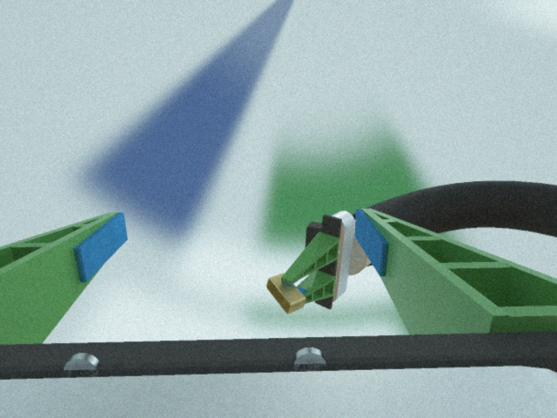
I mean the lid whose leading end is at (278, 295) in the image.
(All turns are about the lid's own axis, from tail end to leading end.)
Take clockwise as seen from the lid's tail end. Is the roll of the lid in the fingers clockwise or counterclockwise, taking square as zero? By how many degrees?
18° counterclockwise
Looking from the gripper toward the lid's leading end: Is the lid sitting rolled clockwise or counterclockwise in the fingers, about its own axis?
Counterclockwise
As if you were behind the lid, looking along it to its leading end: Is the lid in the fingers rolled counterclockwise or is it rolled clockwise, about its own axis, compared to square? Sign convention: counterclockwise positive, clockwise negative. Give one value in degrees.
18
